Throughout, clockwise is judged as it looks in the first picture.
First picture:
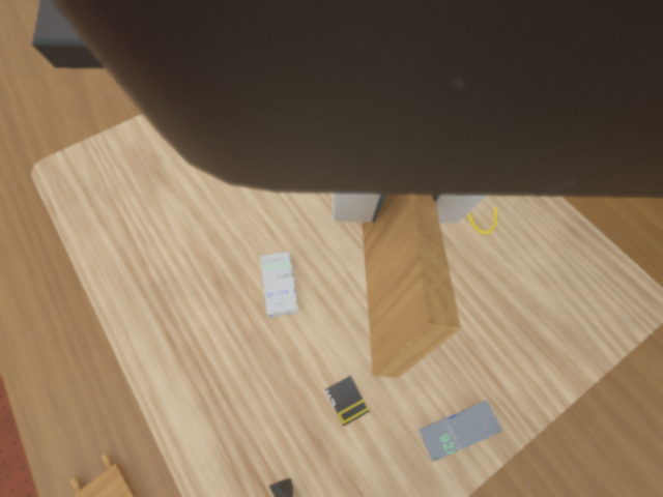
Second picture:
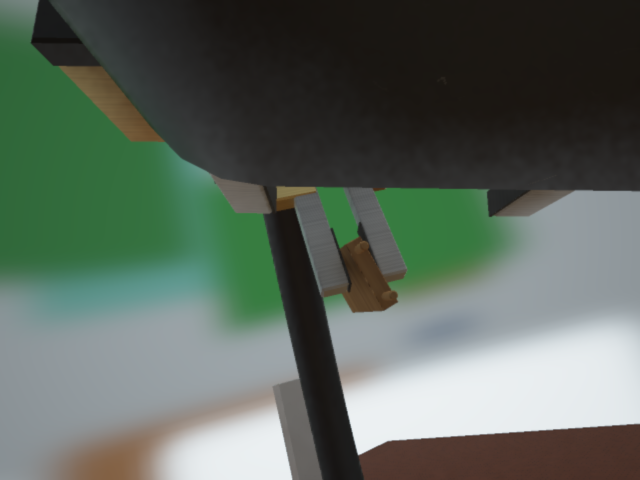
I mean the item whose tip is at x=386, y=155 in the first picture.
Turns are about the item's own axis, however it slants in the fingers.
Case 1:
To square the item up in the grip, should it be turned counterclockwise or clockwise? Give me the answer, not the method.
counterclockwise
